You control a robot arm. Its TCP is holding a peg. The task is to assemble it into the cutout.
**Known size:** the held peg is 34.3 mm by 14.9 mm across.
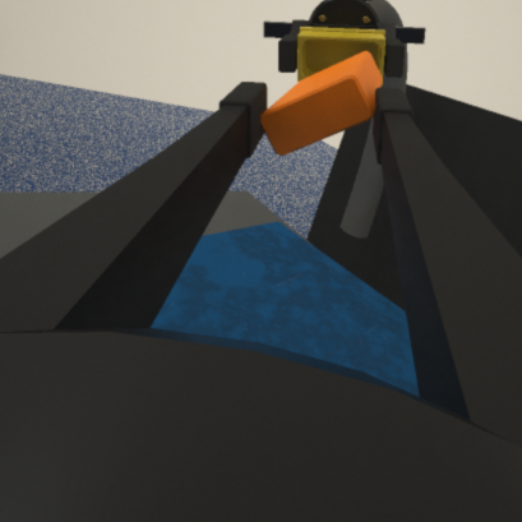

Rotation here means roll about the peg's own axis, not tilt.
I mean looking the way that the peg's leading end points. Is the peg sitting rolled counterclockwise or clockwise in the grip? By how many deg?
Counterclockwise, 28°
